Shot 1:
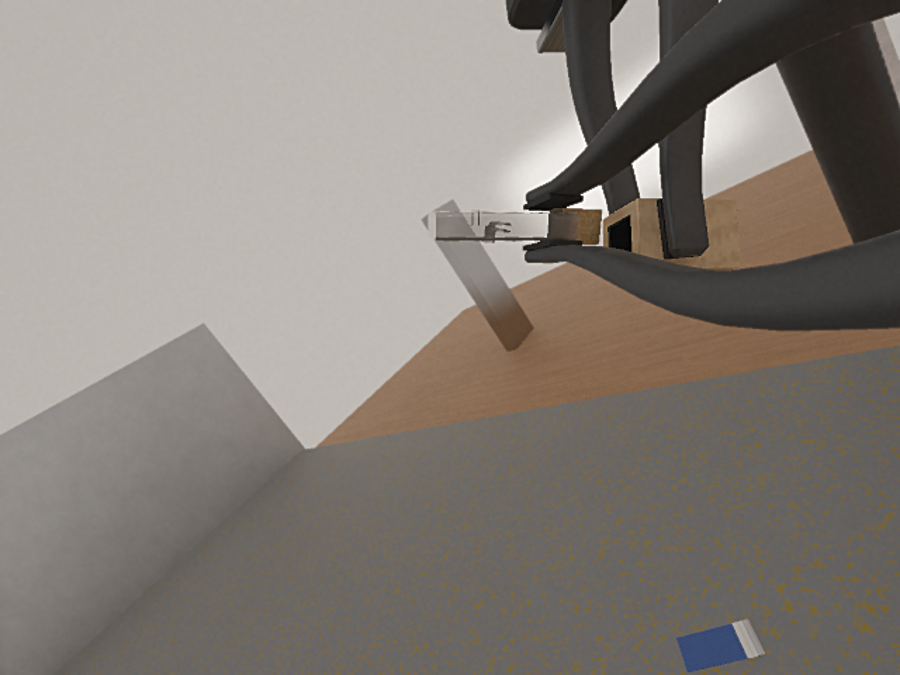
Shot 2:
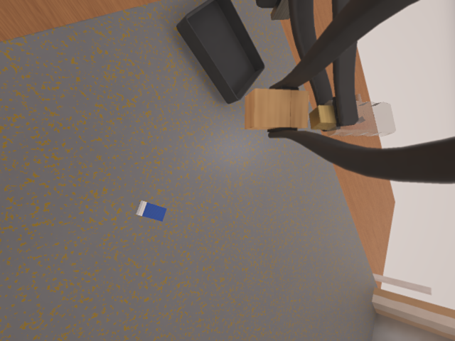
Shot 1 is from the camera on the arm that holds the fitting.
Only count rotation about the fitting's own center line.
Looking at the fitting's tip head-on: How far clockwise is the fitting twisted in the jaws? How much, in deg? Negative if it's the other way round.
-10.1

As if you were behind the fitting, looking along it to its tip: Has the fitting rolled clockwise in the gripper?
Yes

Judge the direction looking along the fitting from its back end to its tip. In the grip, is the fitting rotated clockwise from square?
Yes

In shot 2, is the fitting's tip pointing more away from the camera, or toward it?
Toward
